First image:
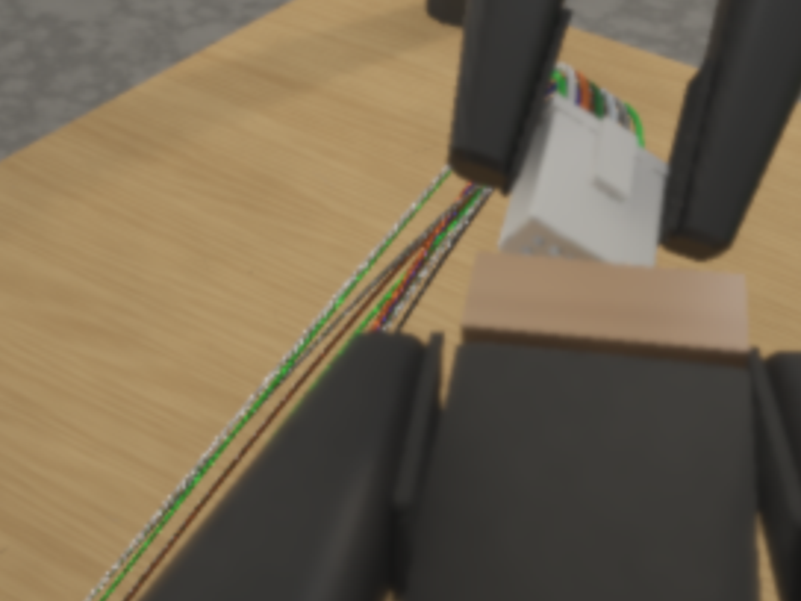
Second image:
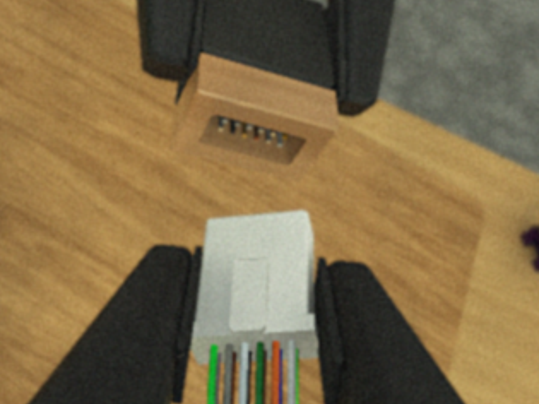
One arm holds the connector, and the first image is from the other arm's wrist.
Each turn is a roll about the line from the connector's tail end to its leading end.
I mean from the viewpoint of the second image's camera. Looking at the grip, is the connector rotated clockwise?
No

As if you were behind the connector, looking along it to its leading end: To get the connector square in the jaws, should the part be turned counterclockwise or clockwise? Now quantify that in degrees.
Clockwise, 17°

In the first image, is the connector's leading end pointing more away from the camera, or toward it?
Toward
